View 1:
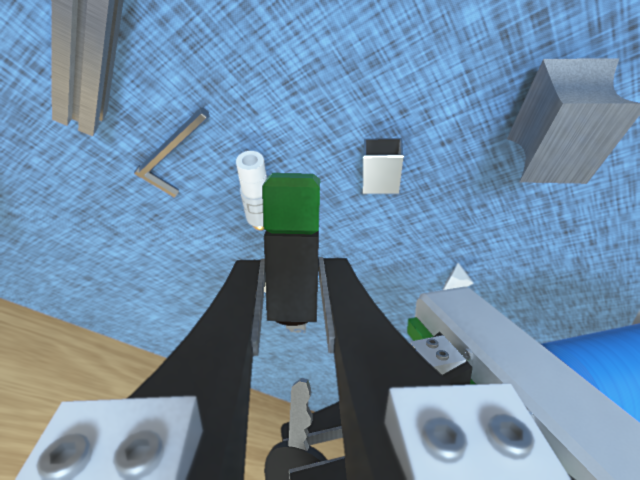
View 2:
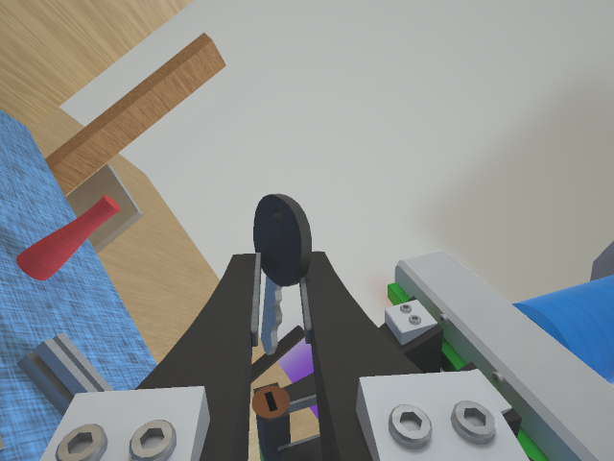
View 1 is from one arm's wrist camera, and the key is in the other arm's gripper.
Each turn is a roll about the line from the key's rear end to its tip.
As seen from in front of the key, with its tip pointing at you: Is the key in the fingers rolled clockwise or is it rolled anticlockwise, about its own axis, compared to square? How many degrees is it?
31 degrees clockwise
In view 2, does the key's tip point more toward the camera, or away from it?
Away
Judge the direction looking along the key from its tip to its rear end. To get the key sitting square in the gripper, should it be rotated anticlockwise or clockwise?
Anticlockwise
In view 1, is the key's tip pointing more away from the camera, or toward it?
Toward
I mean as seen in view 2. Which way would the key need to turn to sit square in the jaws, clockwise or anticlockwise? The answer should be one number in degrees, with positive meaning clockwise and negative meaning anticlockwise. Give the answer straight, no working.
31
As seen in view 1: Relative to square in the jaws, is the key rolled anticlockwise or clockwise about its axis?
Clockwise
